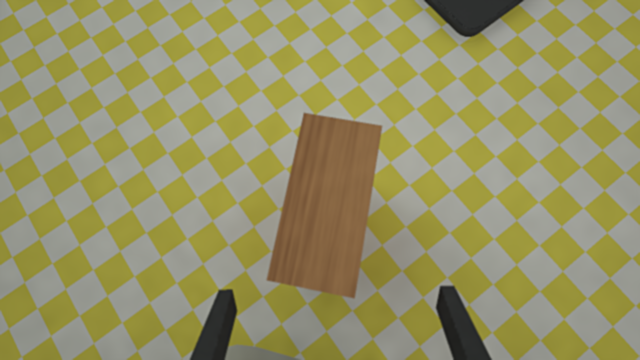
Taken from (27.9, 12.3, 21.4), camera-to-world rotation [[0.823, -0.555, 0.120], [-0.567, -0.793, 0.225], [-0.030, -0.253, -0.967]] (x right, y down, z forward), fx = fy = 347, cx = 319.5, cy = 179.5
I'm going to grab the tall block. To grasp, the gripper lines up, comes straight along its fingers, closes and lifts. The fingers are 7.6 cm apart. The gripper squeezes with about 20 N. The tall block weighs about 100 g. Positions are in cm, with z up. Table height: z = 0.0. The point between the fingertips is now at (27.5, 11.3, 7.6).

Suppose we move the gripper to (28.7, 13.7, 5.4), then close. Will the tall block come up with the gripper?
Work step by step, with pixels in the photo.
Open fingertips: (245, 236) and (411, 232)
Their height above the table: 5.4 cm
Way in: clear.
The fingers overlap it by 4.0 cm from their tips.
Width at the pads: 3.2 cm
Once gripped, the pads press on it head-on.
Weight: about 100 g
Center of mass: (328, 219)
The pads can hold that.
Answer: Yes

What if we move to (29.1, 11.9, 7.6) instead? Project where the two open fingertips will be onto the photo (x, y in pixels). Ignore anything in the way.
(263, 262) and (460, 258)

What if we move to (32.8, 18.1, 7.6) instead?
(259, 95) and (433, 90)

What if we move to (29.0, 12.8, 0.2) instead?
(276, 254) and (404, 251)

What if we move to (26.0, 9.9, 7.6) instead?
(221, 358) and (431, 356)
